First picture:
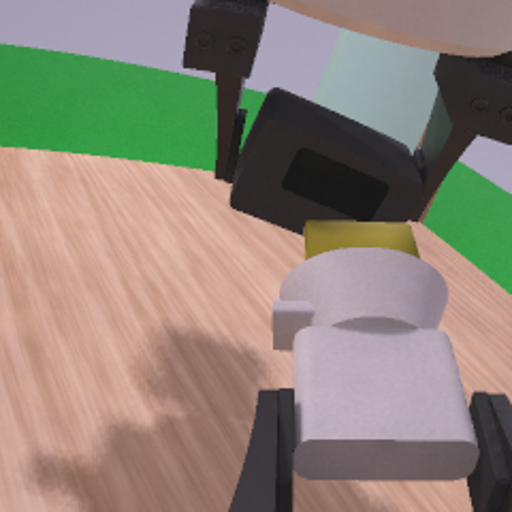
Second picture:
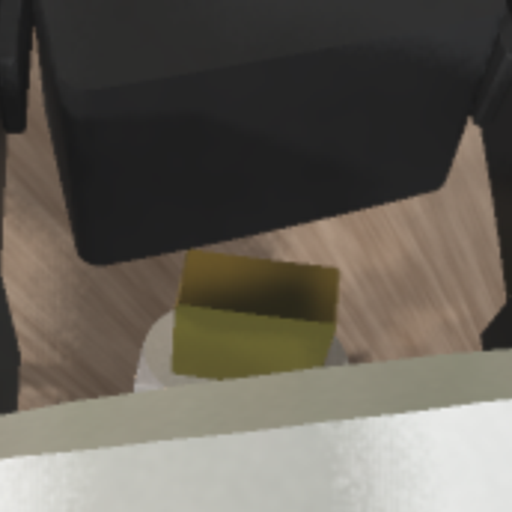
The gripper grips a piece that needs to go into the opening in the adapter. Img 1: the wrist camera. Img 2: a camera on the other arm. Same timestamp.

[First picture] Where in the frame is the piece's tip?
(356, 240)
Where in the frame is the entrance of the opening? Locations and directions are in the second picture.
(256, 159)
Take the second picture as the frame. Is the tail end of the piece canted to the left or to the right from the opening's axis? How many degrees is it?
0 degrees
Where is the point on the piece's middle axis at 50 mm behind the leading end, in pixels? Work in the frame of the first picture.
(377, 383)
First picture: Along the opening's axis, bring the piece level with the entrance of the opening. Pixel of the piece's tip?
(347, 186)
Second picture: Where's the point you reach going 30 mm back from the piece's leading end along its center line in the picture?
(243, 373)
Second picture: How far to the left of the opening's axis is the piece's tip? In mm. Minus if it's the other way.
-3.2
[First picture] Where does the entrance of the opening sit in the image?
(335, 186)
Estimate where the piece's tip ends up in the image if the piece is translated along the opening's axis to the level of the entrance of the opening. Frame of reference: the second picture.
(282, 162)
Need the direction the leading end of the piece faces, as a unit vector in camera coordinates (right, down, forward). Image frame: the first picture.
[0.02, -0.72, 0.70]
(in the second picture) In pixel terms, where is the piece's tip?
(260, 286)
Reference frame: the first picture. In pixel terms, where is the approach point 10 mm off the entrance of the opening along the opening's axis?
(337, 202)
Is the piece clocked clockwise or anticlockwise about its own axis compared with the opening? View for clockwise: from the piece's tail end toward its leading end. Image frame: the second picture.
Anticlockwise
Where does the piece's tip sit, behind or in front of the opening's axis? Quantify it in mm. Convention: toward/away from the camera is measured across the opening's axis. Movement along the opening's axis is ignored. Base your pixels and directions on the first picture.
Behind, 0.7 mm
